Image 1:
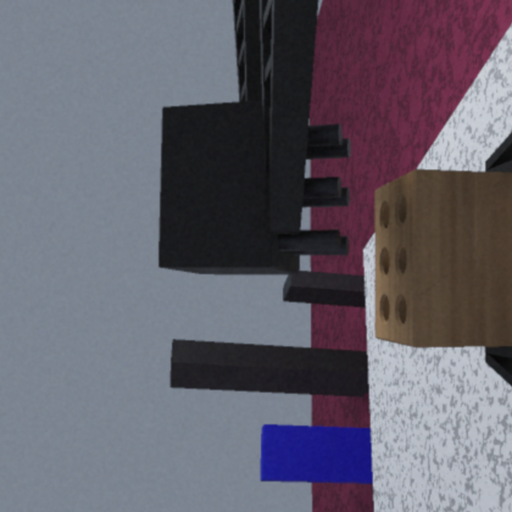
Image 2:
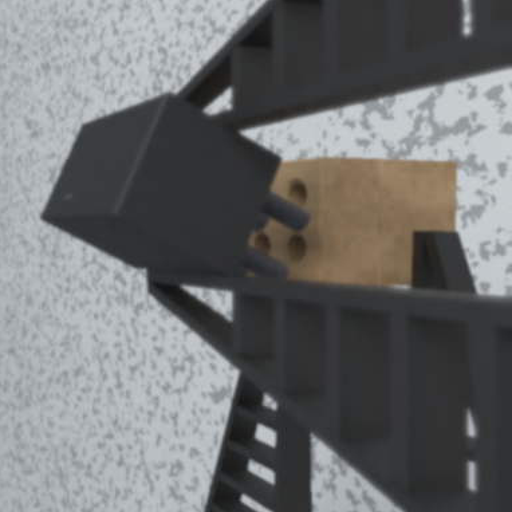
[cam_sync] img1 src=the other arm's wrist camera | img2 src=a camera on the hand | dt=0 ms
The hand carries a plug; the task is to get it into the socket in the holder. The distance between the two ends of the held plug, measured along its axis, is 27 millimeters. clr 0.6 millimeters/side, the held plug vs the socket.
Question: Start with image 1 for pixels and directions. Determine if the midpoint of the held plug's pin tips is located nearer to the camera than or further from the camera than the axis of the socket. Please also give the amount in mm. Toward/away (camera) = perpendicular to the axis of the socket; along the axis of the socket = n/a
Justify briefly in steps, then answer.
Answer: Image 1: leading end at (344, 192), socket at (392, 261)
Image 2: leading end at (251, 247), socket at (260, 221)
Let g be the gap along the axis, d the offset away from image 1's camera, and s the offset downward in image 1
s ≈ -11.0 mm
In image 1 it looks 7.6 mm out along the axis: 0.94 g + 0.33 d + 0.02 s = 7.6
In image 2 it looks 3.9 mm across the axis (down is positive): -0.99 d - 0.1 s = 3.9
Solving: g = 9.3 mm, d = -2.8 mm
Final answer: nearer, 2.8 mm
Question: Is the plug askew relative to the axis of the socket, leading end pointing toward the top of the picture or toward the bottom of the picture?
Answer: up
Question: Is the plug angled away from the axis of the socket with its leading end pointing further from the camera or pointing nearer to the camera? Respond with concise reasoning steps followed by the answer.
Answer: If it were straight, the plug would be seen about 75° from end-on
It's seen about 100° from end-on
Its rear end leans 100 - 75 = 25° further from the camera, so its leading end points nearer to the camera
Final answer: nearer
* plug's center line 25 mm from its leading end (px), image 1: (196, 196)
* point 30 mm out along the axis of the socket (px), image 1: (209, 259)
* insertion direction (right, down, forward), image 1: [0.98, 0.00, 0.19]
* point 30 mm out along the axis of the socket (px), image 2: (90, 218)
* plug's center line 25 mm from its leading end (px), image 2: (110, 170)
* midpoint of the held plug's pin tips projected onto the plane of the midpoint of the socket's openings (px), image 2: (306, 247)
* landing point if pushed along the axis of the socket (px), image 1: (400, 193)
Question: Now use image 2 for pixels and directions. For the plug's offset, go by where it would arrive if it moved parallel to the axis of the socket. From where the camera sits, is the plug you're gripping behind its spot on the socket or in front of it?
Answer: In front
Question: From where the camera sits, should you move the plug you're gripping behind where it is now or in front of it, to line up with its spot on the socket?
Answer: Behind
